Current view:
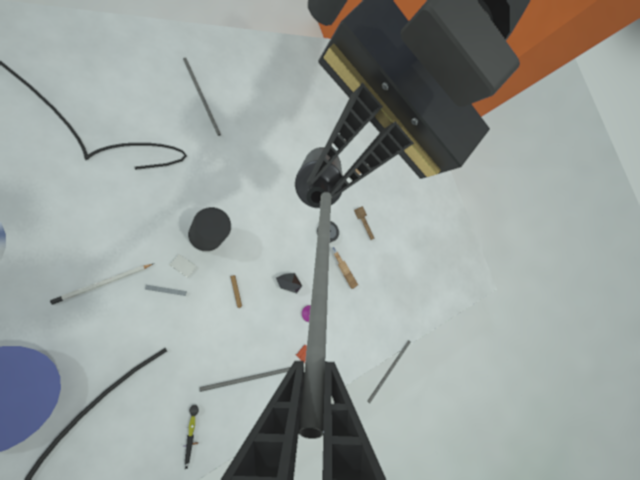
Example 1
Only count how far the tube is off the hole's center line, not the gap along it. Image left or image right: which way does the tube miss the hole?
Image right

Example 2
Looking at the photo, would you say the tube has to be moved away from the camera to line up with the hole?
Yes

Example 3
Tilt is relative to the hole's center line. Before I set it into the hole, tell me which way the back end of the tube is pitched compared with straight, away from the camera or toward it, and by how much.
Away from the camera by 10°
